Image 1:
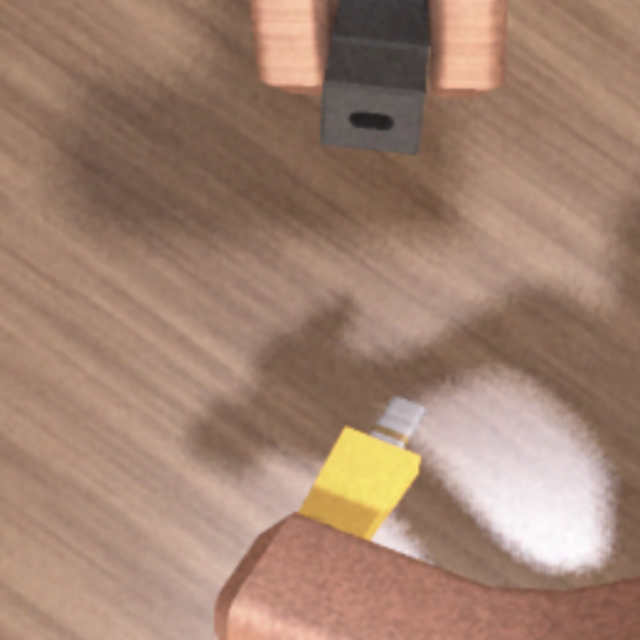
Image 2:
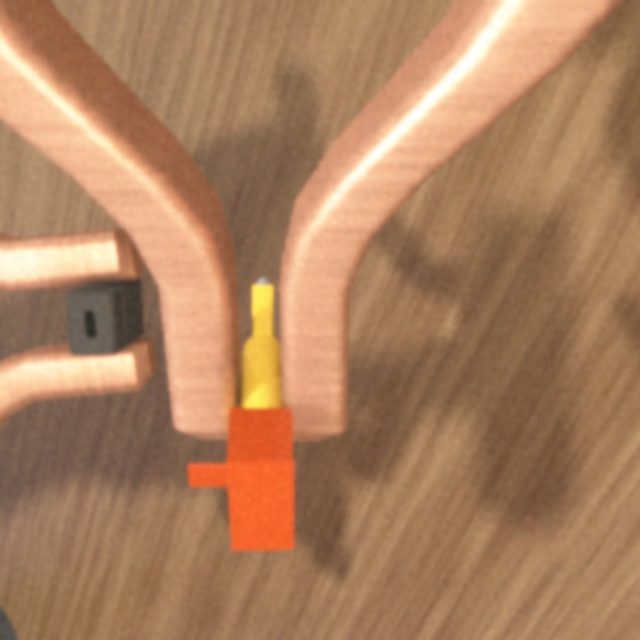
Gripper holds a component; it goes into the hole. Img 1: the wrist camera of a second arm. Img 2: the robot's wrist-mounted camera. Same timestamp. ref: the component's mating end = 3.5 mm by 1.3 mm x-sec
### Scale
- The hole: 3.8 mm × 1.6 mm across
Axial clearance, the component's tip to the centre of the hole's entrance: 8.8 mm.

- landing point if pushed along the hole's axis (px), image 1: (414, 342)

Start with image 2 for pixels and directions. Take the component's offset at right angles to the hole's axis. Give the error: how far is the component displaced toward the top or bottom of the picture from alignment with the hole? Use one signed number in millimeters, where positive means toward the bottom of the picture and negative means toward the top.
-5.4 mm
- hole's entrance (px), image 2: (90, 324)
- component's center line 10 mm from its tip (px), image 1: (361, 481)

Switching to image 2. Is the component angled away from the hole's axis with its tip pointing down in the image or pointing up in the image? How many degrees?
21 deg up
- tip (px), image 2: (263, 289)
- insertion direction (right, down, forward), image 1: [0.00, -0.65, 0.76]
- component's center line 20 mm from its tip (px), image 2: (263, 370)
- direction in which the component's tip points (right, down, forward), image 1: [0.37, -0.62, 0.69]
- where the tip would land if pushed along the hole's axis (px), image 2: (268, 283)

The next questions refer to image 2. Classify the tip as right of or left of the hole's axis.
right

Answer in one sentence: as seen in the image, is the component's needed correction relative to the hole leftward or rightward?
Its needed correction is leftward.
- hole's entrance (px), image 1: (371, 121)
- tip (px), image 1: (409, 405)
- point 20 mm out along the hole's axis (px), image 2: (54, 345)
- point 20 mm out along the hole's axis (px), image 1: (351, 267)

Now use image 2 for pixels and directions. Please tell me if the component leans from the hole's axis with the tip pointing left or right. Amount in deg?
3 deg left

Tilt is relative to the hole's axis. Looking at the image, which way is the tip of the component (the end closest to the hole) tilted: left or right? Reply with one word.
left

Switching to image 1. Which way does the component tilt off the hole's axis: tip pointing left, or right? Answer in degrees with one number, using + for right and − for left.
21
